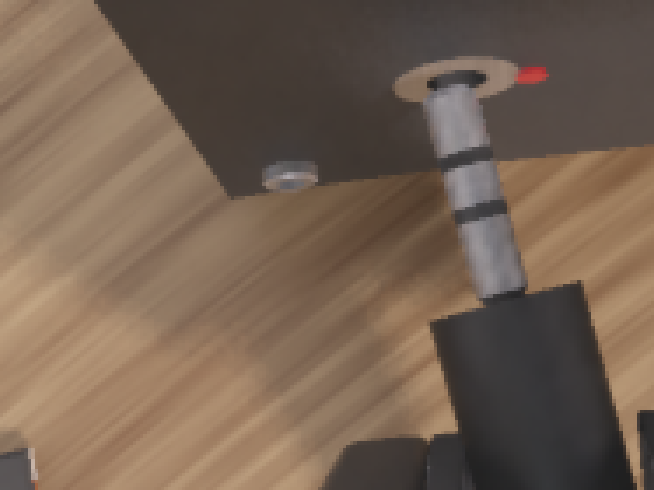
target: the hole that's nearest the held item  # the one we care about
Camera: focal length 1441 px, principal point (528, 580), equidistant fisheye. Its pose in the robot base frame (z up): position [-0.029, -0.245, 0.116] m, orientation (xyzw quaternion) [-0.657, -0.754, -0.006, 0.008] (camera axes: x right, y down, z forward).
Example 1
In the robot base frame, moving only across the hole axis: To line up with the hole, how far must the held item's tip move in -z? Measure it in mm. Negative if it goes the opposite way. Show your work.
Move right ≈ 0.7 mm, along [-0.26, 0.96, 0.01]
Move away from the camera ≈ 2.2 mm, along [0.00, 0.01, -1.00]
z: 0.7 × 0.01 + 2.2 × -1.0 = -2.2 mm
Final answer: 2.2

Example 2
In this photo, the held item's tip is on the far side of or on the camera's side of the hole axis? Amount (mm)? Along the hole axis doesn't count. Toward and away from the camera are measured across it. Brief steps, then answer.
Leading end at (446, 90), hole at (456, 80)
Gap along the axis ≈ 1.4 mm
Pushed straight in, it lands at (444, 70)
Its miss has a component of 11.5 px towards the camera
Scale that way ≈ 5.29 px/mm
Offset = 11.5 / 5.29 = 2.2 mm
Final answer: 2.2 mm to the camera's side

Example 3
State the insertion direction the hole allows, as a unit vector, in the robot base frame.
[-0.96, -0.26, 0.00]

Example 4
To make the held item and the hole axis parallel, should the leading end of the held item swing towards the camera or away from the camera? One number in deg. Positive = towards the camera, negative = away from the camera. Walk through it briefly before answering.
If it were straight, the held item would be seen about 70° from end-on
It's seen about 82° from end-on
Its rear end leans 82 - 70 = 12° away from the camera, so its leading end points towards the camera
Final answer: -12

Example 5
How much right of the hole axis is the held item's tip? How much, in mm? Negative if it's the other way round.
-0.7

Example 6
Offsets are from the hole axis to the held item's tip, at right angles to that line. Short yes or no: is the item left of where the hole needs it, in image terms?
Yes

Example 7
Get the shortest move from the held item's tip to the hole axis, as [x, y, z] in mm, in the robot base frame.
[-0.2, 0.7, -2.2]

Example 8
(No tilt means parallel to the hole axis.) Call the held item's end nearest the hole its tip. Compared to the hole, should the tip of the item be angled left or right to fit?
Right.

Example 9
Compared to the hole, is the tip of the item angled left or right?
Left.
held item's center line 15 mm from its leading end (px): (508, 315)
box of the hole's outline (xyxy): [425, 69, 487, 91]
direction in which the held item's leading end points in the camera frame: [-0.26, -0.94, -0.20]
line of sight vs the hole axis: 70°
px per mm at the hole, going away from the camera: 5.2
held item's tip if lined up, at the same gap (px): (459, 99)
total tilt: 14°
